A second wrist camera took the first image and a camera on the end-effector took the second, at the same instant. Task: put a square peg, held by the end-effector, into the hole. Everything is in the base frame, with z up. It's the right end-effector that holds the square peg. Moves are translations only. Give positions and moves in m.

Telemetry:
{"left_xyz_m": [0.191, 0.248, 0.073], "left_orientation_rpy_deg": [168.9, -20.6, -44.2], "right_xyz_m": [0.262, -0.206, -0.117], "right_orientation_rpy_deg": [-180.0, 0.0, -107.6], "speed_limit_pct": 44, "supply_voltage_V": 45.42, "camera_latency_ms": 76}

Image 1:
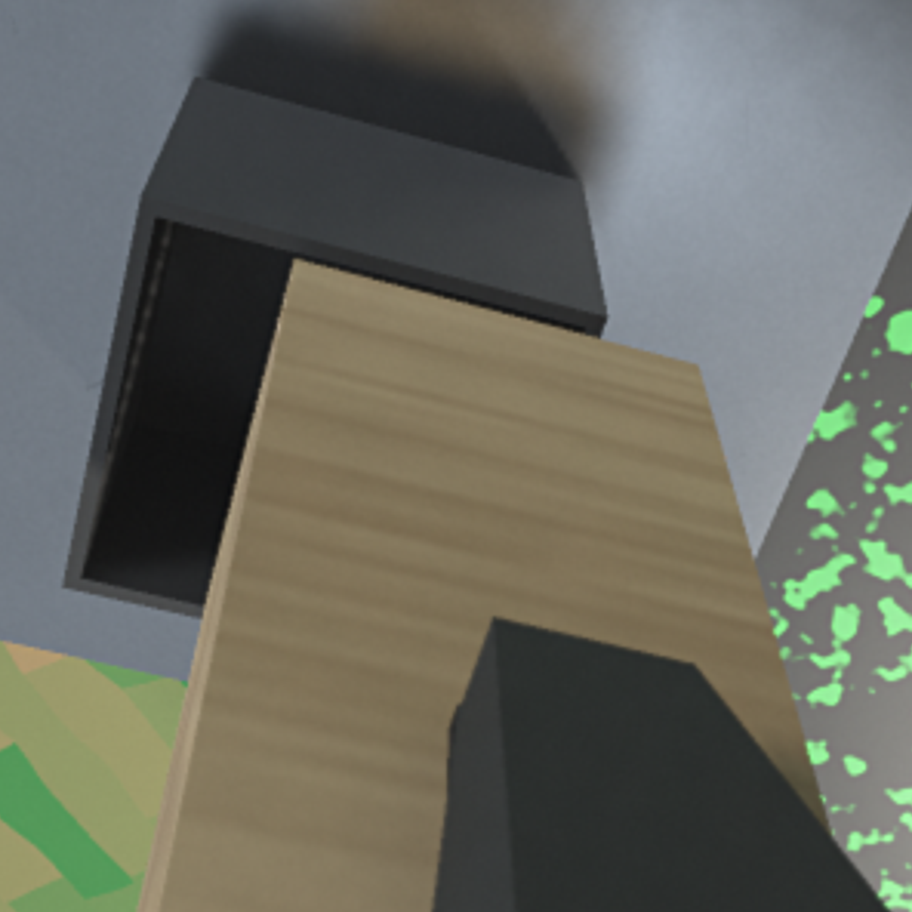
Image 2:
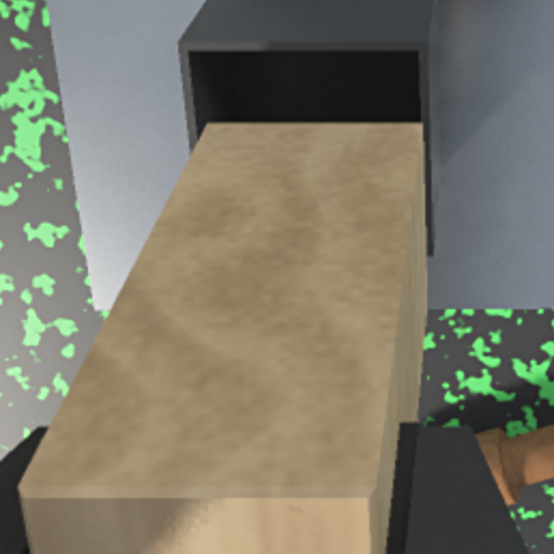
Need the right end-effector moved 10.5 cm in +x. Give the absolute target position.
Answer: [0.367, -0.206, -0.117]
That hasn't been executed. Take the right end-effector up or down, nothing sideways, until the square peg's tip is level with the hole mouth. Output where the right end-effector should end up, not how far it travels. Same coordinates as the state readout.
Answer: [0.262, -0.206, -0.119]
